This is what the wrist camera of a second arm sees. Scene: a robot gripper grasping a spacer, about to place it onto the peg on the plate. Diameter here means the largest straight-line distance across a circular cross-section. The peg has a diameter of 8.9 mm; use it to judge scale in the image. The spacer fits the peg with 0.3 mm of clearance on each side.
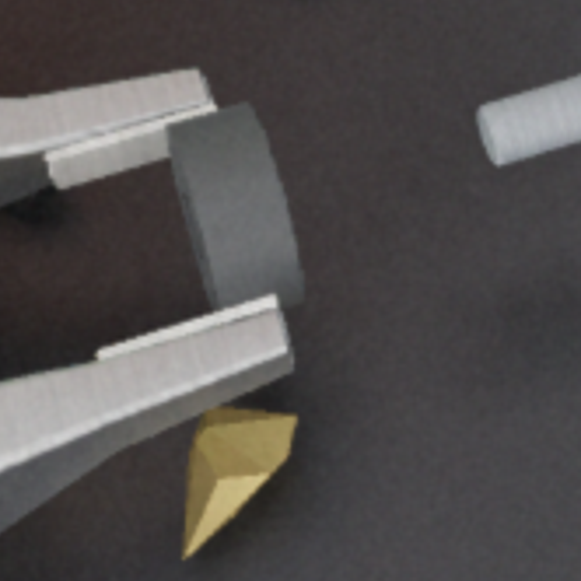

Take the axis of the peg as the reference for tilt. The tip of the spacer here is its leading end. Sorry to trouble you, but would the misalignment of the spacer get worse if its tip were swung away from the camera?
Yes
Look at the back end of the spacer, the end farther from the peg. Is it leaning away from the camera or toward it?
Toward it
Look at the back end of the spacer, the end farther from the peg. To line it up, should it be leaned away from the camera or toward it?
Away
